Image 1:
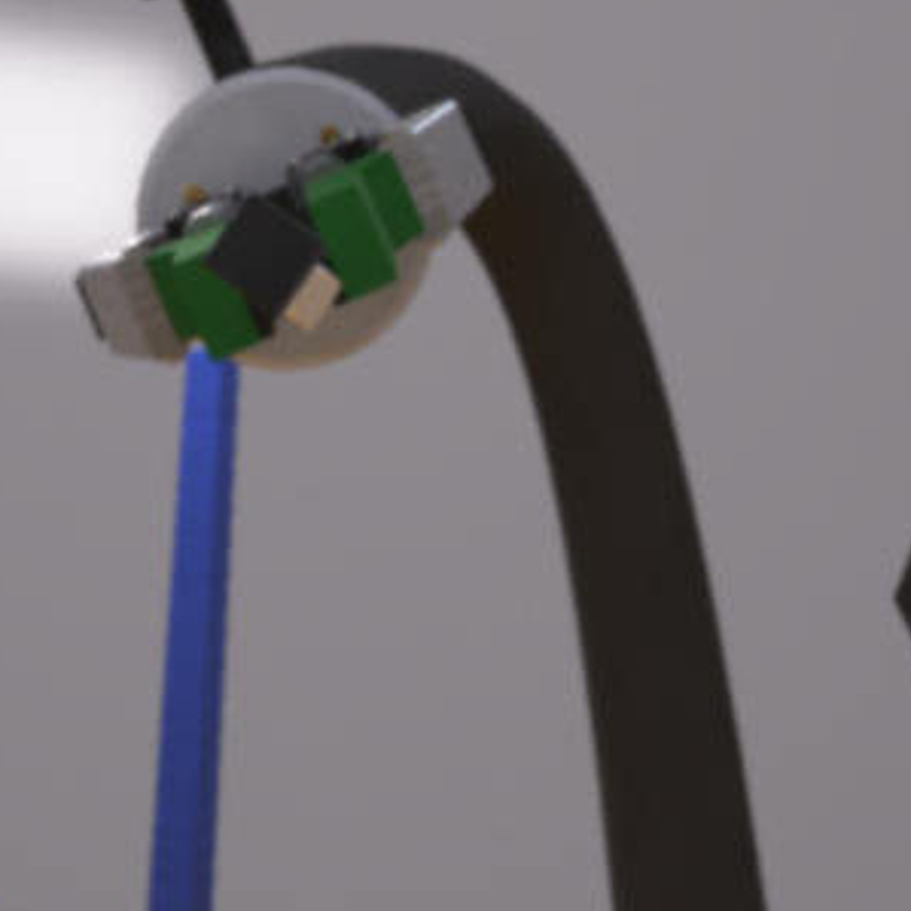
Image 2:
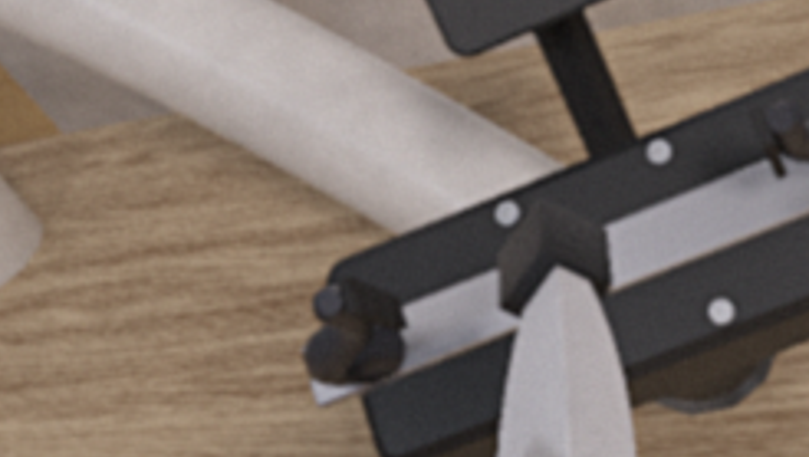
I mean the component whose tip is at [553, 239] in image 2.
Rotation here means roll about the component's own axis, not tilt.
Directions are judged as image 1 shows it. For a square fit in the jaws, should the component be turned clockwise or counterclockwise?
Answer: Clockwise

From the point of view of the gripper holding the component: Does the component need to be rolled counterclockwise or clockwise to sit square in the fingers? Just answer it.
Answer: Counterclockwise

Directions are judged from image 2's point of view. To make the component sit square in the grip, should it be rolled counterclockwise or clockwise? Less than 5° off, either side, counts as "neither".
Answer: Counterclockwise
